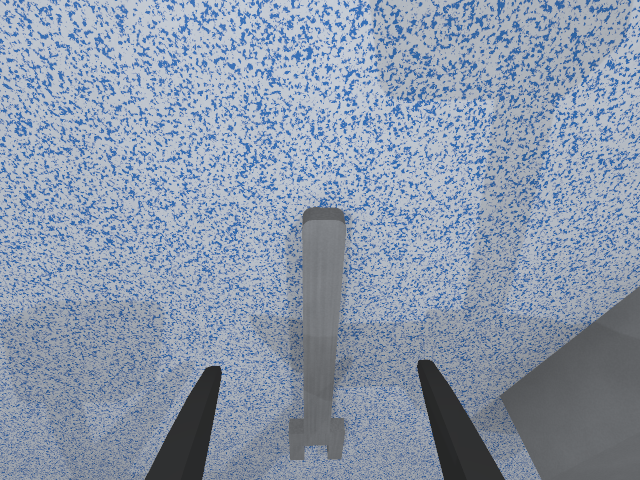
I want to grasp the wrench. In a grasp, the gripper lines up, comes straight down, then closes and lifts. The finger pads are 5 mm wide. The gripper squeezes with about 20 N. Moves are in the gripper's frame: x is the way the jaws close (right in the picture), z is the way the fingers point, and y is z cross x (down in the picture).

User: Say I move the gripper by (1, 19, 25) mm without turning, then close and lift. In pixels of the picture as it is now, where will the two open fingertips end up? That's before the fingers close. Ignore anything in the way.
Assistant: (242, 345) and (399, 341)

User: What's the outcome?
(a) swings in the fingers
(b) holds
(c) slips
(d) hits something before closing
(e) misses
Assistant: b
